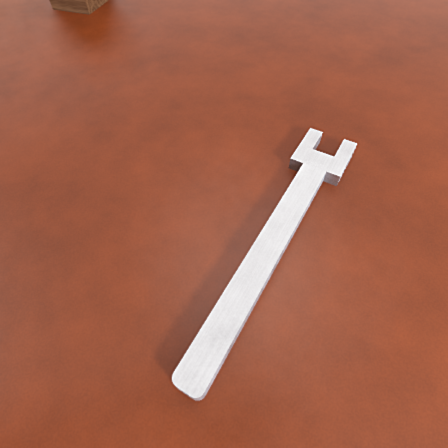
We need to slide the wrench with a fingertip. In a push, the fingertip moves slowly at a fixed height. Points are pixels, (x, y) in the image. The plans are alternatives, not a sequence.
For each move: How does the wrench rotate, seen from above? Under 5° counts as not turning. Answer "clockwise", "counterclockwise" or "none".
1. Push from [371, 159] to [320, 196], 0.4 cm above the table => none
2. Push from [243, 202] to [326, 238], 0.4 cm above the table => clockwise
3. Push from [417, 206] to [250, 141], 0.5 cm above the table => counterclockwise
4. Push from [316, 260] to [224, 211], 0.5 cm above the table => clockwise
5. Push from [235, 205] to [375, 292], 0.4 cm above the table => counterclockwise
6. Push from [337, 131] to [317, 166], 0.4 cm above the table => none
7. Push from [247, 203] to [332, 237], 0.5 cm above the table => clockwise
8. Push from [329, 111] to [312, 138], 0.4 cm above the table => none
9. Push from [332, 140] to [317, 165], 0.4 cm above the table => none
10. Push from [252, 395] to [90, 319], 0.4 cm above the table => clockwise
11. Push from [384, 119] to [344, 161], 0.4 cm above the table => none
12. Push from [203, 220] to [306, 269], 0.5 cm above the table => counterclockwise
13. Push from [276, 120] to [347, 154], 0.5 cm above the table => clockwise
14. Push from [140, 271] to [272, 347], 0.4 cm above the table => counterclockwise
